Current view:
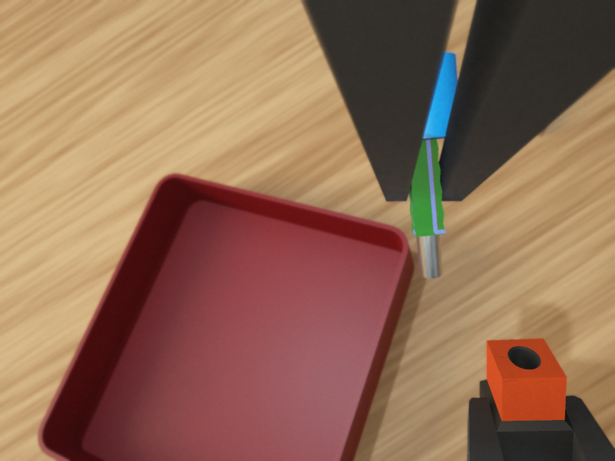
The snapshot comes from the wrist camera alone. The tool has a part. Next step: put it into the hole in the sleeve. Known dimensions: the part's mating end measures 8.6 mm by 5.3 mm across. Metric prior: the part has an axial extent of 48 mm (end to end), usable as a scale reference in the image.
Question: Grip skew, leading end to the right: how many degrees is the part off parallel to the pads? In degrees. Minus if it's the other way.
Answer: +6
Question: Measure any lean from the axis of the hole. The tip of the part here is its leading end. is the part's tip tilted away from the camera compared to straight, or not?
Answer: no
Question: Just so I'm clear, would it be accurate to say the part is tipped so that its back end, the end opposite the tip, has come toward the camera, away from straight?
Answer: No
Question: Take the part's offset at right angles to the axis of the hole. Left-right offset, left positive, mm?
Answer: 20.4 mm
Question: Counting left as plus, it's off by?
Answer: 20.4 mm
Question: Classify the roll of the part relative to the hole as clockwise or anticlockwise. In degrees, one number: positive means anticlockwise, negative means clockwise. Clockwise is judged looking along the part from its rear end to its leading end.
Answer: 0
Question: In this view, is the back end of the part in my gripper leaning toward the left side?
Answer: Yes
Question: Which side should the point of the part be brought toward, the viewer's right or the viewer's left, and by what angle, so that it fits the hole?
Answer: The viewer's left, 4°
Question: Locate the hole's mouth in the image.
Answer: (524, 357)
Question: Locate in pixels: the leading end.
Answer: (431, 274)
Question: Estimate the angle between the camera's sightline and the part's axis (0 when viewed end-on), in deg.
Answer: 78
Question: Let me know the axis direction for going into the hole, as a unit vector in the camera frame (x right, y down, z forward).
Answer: [0.10, 0.95, 0.30]
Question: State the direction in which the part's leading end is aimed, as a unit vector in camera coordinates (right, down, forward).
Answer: [0.11, 0.99, 0.11]
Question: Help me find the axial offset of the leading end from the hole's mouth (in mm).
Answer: 20.6
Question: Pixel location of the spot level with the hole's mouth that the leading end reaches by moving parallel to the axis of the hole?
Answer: (433, 353)
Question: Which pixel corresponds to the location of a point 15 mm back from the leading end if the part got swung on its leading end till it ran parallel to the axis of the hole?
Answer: (429, 212)
